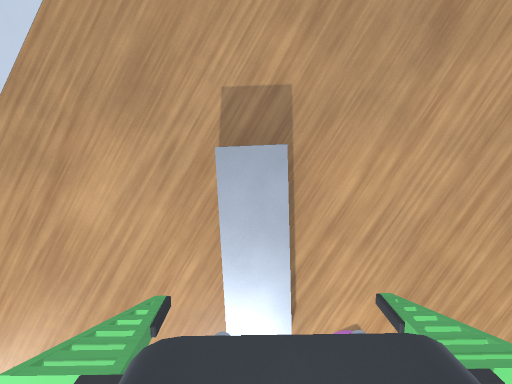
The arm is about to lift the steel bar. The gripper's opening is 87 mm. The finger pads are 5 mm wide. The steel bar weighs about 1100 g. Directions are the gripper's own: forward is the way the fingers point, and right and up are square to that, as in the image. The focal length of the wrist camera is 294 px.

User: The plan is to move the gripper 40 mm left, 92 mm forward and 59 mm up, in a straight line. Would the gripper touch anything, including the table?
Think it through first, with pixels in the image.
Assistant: Path of the gripper's tip: (274, 299) to (207, 153)
Height above the table: 84 mm to -8 mm
After 89 mm, a finger hits the steel bar at (288, 180).
Answer: Yes

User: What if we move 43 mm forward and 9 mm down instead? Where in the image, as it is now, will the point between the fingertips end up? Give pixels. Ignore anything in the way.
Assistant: (267, 274)

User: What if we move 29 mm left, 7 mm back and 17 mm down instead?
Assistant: (205, 346)
